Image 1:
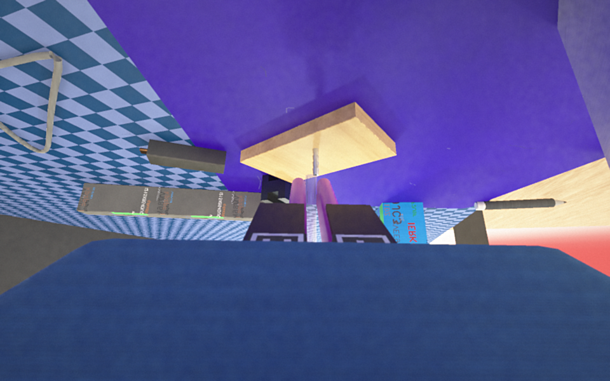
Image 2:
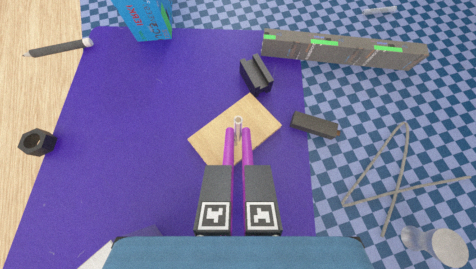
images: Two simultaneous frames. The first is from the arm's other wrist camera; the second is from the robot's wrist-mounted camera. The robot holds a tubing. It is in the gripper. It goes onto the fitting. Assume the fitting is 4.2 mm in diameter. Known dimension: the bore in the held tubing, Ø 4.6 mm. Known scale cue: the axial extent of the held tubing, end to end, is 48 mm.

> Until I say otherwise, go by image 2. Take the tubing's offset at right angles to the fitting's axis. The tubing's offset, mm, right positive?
2.8 mm

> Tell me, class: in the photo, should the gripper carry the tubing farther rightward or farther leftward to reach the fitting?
It should carry it farther leftward.
